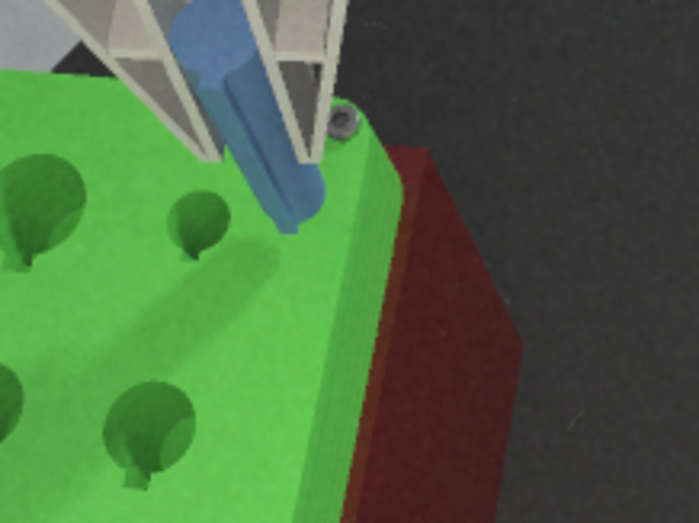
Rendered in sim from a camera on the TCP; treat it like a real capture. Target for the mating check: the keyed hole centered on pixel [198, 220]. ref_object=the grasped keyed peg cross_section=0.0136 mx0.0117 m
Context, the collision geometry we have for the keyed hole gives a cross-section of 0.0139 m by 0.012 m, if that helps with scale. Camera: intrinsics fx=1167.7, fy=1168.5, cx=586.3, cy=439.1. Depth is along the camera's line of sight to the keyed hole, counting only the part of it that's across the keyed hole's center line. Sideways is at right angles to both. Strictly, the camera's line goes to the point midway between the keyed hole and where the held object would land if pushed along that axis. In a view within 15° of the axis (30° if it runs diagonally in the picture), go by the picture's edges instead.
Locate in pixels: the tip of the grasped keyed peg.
x=291, y=192

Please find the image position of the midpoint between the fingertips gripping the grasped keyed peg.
x=265, y=128

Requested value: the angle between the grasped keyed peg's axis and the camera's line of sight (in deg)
27 deg

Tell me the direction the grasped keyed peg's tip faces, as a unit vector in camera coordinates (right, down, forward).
[-0.04, 0.22, 0.97]

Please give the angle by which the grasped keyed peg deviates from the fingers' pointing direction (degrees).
12 deg

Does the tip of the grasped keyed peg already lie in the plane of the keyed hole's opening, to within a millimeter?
no

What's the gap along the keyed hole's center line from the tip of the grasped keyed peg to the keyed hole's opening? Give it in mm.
8.7 mm

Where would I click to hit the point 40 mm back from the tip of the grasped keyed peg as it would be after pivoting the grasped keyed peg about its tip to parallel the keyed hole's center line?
x=192, y=65

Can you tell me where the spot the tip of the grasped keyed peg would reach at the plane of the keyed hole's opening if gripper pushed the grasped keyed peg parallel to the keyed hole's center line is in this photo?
x=308, y=213

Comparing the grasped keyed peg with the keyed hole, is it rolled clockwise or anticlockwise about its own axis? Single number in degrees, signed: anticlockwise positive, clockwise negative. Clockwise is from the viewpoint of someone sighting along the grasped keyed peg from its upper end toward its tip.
+9

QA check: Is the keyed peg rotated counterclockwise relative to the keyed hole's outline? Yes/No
Yes

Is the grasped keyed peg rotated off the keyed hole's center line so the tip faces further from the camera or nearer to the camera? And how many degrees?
further, 6 deg

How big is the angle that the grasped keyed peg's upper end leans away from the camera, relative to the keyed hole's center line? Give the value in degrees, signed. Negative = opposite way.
-6
